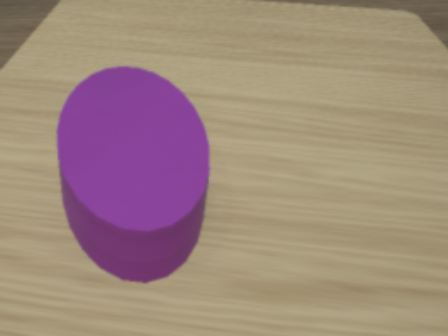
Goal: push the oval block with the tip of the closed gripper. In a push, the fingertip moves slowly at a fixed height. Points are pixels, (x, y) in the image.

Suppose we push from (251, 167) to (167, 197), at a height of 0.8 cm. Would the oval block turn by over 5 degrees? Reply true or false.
true
